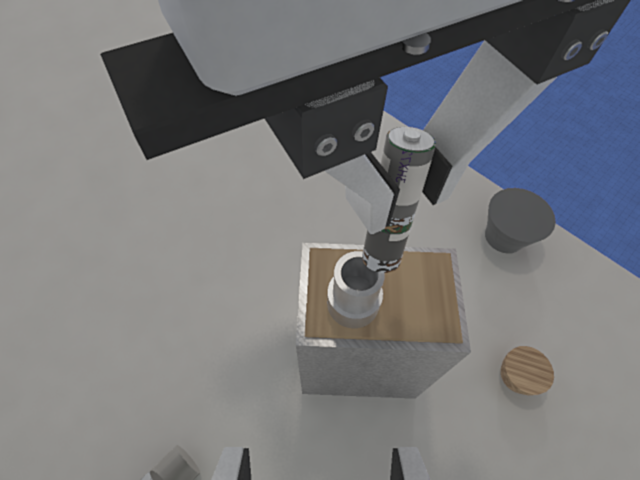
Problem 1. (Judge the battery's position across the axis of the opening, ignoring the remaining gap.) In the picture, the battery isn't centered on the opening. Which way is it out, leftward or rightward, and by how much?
Rightward, 6.5 mm
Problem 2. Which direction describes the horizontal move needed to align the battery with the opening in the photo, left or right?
Left
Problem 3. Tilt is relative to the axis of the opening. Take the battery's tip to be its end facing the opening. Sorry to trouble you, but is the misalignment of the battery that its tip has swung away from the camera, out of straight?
No
